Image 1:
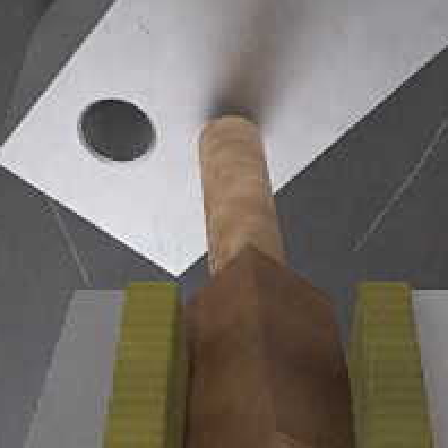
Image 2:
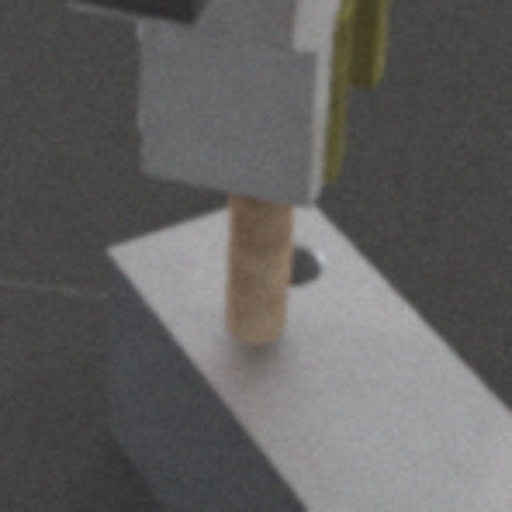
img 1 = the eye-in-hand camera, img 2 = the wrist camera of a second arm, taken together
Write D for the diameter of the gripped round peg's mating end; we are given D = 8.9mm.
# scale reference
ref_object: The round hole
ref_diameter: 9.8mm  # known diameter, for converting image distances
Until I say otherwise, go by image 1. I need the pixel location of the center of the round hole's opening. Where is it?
[117, 133]
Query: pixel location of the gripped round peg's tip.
[229, 140]
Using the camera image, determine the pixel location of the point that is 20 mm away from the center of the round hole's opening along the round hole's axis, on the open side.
[98, 232]
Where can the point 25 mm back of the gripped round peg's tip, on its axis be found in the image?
[246, 261]
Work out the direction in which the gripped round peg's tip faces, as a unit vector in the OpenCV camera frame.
[-0.11, -0.78, 0.61]
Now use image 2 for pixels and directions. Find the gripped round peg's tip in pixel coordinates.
[255, 325]
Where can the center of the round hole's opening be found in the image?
[289, 263]
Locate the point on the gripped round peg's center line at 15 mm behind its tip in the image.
[259, 250]
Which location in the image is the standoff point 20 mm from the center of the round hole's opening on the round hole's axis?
[294, 153]
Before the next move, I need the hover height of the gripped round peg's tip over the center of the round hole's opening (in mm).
0.5
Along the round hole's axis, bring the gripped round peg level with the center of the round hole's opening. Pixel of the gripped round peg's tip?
[254, 328]
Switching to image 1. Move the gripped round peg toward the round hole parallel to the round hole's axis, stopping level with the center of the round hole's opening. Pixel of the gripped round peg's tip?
[229, 138]
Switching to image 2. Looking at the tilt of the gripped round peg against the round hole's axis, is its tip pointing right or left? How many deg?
0.8° left
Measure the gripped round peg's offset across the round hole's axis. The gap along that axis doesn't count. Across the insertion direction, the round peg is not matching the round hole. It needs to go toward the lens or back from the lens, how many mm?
Back from the lens, 14.7 mm.
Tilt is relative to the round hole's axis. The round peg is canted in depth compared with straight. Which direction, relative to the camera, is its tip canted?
Away from the camera
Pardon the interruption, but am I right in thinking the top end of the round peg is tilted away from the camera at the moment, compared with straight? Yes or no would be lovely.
No
